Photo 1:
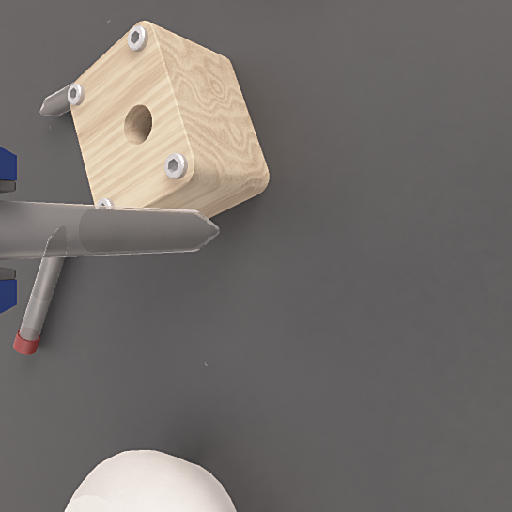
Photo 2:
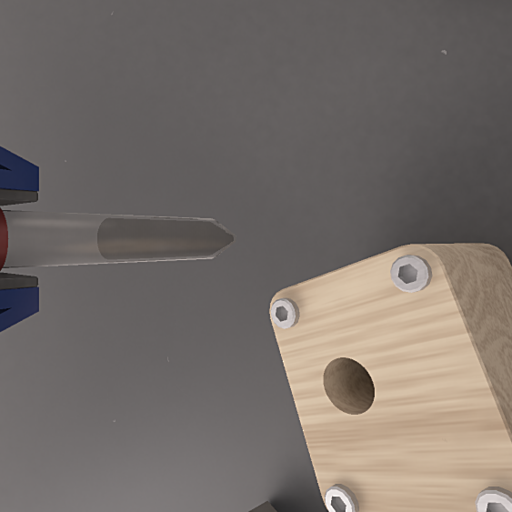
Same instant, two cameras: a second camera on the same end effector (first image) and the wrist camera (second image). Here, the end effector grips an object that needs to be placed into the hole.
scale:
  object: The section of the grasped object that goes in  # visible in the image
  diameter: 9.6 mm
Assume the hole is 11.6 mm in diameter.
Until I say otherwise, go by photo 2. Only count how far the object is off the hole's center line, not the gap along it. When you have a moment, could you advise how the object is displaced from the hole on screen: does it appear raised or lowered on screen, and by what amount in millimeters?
Raised, 36 mm
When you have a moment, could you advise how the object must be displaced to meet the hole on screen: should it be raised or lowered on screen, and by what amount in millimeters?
Lowered, 36 mm
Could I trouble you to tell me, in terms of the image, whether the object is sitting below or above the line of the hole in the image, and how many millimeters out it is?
Above, 36 mm
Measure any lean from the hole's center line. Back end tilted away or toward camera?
toward
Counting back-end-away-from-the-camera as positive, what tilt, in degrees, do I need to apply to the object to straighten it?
3 degrees
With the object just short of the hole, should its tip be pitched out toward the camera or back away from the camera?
Out toward the camera
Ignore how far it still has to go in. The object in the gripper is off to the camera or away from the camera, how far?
Away from the camera, 22 mm.
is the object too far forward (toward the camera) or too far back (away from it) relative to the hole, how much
too far back, 22 mm
